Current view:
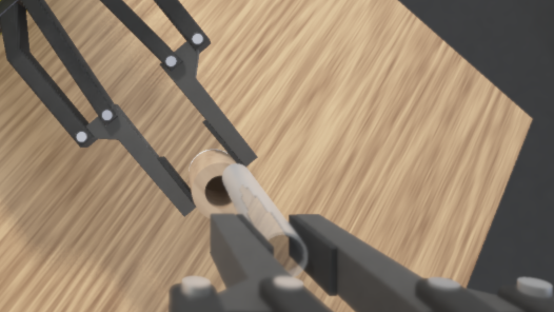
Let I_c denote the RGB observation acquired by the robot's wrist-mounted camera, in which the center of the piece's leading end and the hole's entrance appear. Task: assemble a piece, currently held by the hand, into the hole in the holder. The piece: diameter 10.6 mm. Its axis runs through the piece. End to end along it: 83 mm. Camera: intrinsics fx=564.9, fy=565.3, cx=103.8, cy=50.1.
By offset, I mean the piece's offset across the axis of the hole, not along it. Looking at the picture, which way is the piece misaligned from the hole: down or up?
Up
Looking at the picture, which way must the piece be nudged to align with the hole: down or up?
Down
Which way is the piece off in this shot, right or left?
It's off to the right.
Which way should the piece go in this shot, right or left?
It should go left.
